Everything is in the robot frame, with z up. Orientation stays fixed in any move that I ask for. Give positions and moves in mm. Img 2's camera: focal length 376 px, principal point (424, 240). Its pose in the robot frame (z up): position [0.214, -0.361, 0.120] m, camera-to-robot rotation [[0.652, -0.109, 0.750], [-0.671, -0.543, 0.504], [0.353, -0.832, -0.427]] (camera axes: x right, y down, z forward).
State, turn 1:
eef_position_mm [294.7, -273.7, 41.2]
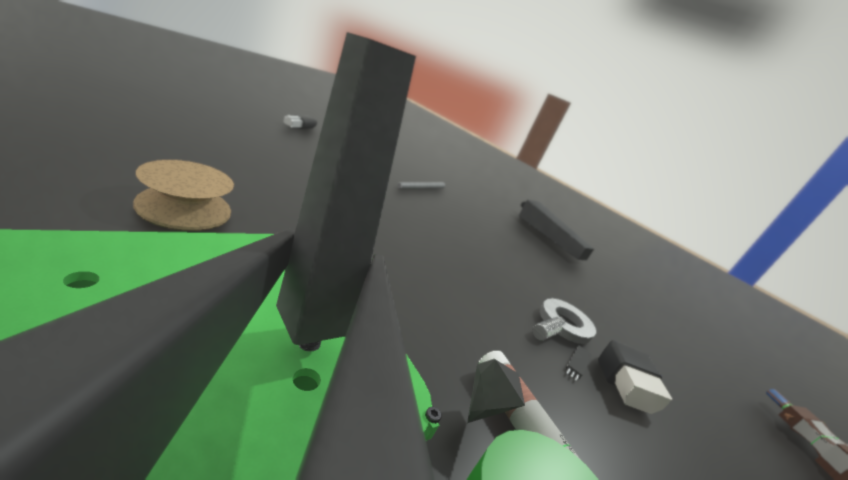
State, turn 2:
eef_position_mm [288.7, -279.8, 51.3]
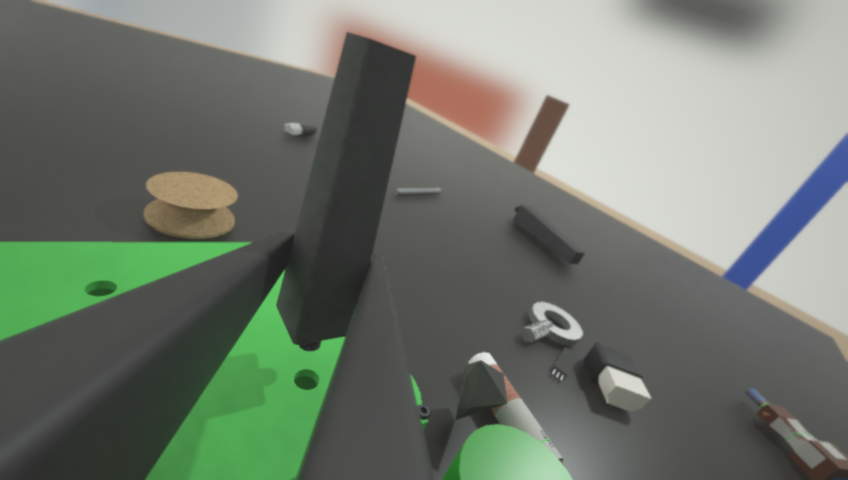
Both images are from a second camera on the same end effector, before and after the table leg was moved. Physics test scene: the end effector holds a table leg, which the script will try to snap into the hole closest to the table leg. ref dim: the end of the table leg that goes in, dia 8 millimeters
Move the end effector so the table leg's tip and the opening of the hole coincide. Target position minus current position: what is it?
[-1.0, -5.2, -12.2]
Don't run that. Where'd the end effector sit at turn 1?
[294.7, -273.7, 41.2]
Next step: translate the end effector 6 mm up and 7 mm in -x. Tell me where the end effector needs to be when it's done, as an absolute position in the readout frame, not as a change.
[281.7, -279.8, 57.3]
